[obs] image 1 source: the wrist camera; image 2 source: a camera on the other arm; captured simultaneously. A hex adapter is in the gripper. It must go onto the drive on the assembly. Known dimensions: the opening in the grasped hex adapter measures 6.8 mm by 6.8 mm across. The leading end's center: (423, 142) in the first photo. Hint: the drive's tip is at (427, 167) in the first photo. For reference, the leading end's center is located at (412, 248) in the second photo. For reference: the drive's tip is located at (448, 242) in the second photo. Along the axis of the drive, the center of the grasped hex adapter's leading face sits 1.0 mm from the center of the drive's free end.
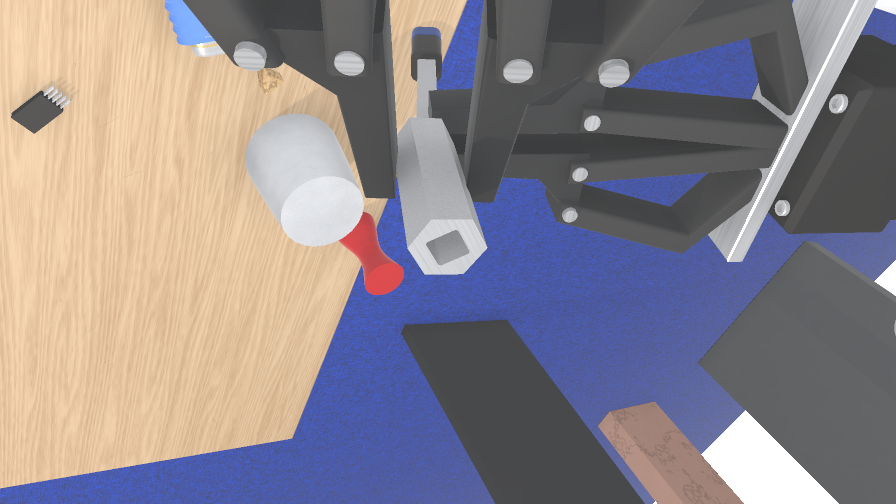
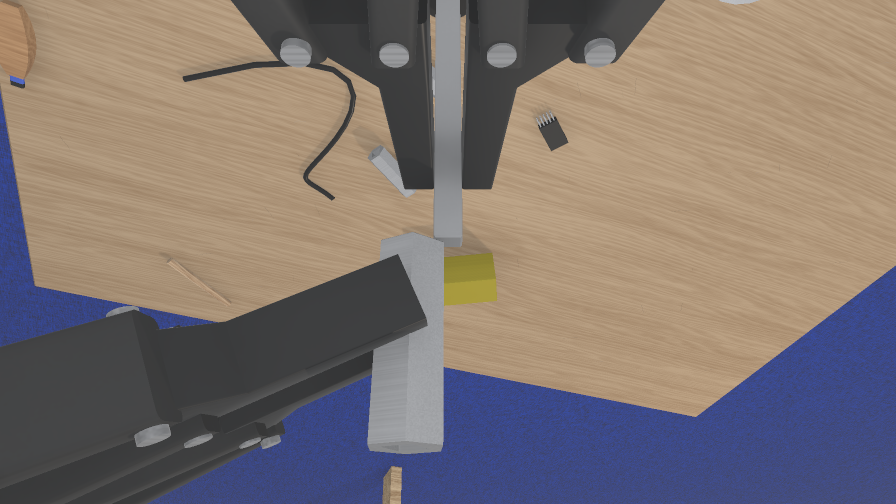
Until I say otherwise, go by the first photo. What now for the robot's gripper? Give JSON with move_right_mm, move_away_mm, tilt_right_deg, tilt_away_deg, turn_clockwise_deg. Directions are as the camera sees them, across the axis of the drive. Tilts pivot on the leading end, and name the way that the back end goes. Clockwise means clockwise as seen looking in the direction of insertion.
{"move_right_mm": 1.0, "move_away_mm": 7.9, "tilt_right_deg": -7, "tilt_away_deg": 0, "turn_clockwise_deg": 26}
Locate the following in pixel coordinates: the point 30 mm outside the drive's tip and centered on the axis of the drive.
(427, 238)
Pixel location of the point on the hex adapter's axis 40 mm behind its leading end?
(446, 241)
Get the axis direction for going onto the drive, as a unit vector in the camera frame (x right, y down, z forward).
[-0.03, -0.64, 0.77]
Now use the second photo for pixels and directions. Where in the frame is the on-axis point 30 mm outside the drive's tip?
(448, 380)
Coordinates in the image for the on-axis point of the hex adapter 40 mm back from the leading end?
(405, 436)
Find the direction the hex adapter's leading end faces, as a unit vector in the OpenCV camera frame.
[0.00, -0.88, 0.47]
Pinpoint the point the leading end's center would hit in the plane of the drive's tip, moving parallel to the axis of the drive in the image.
(412, 244)
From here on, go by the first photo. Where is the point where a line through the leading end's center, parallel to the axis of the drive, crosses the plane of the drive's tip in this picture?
(423, 140)
